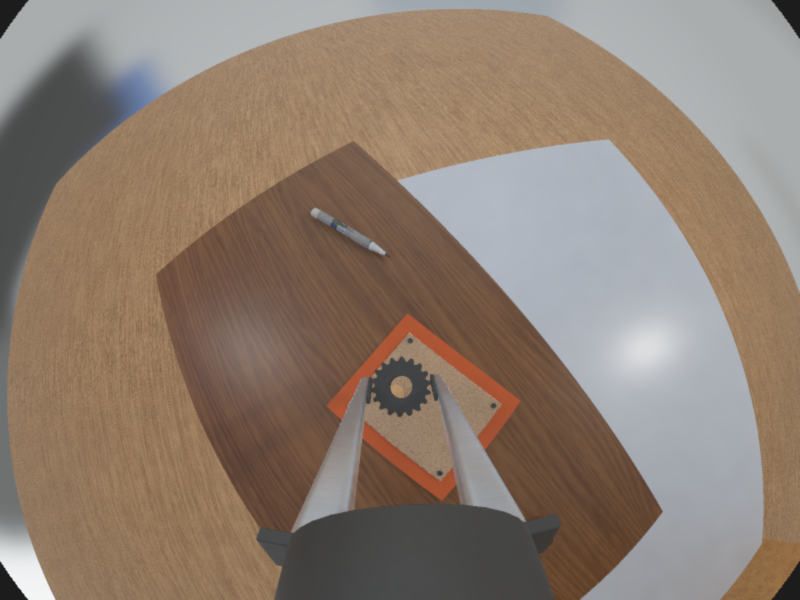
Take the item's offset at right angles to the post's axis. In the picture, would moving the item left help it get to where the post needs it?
Yes
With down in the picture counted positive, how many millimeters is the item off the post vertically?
-2 mm
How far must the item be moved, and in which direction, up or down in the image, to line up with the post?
2 mm down
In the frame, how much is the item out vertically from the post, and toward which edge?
2 mm, toward the top edge
